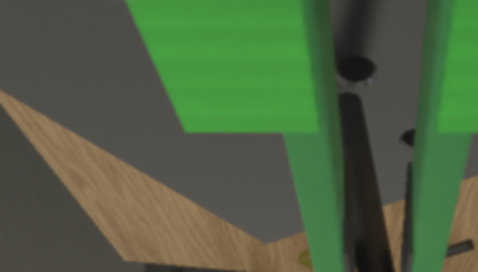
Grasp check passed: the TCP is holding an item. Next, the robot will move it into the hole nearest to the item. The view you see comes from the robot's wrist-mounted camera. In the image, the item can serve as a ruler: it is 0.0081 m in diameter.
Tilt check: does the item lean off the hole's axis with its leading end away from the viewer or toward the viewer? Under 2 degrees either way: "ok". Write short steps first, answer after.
If it were straight, the item would be seen about 53° from end-on
It's seen about 54° from end-on
Its back end leans 54 - 53 = 1° away from the viewer, so its leading end points toward the viewer
Final answer: ok

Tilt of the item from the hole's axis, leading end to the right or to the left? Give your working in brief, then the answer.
Leading end at (344, 104)
30 mm back along its center line: (367, 224)
If it were straight, that would be at (342, 226)
The difference has a component of 24.3 px to the right
At about 4.58 px/mm, that's 24.3 / 4.58 = 5.3 mm
Its back end leans asin(5.3 / 30) = 10° that way, so its leading end points to the left
Final answer: left

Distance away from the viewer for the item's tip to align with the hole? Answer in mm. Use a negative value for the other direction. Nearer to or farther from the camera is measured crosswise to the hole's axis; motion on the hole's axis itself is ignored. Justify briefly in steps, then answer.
Leading end at (344, 104), hole at (355, 72)
Gap along the axis ≈ 3.7 mm
Pushed straight in, it lands at (344, 90)
Its miss has a component of 18.3 px away from the viewer
Scale that way ≈ 3.13 px/mm
Offset = 18.3 / 3.13 = 5.8 mm
Final answer: -5.8

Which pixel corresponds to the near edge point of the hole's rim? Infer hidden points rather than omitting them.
(355, 58)

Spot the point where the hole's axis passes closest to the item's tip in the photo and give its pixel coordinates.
(355, 87)
